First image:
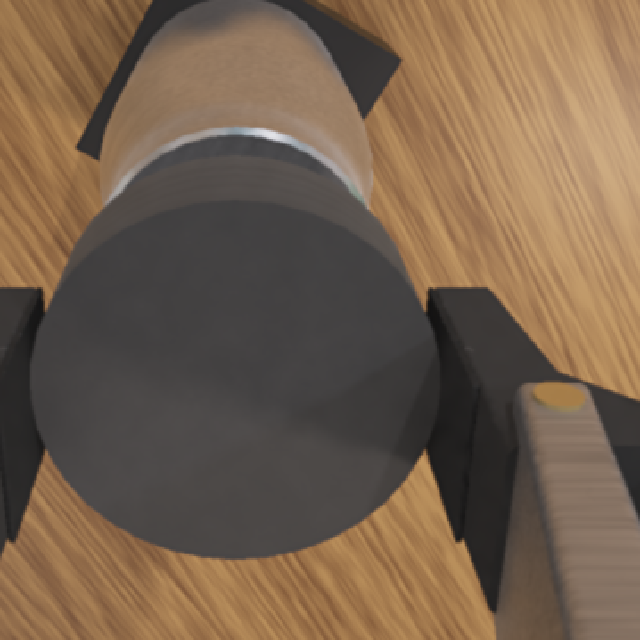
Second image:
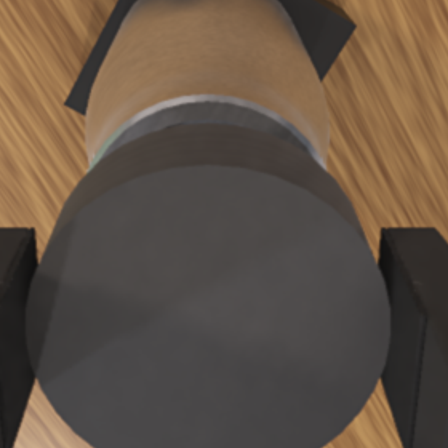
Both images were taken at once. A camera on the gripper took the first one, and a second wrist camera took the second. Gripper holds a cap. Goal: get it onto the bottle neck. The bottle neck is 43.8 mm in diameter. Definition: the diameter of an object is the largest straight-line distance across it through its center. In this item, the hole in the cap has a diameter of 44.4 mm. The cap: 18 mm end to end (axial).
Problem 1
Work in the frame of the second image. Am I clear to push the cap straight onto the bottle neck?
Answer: Yes. It's lined up and straight, so slide it straight on.
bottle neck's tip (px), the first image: (236, 269)
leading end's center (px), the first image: (235, 328)
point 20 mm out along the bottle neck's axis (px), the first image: (236, 326)
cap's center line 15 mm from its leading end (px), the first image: (235, 383)
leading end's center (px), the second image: (208, 276)
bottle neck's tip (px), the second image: (207, 221)
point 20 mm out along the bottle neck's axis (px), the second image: (207, 274)
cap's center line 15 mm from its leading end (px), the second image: (207, 327)
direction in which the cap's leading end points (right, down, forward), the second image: [0.00, -0.40, 0.92]
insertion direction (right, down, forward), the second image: [0.00, -0.40, 0.92]
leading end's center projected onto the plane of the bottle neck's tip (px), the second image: (208, 221)
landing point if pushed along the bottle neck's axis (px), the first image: (235, 269)
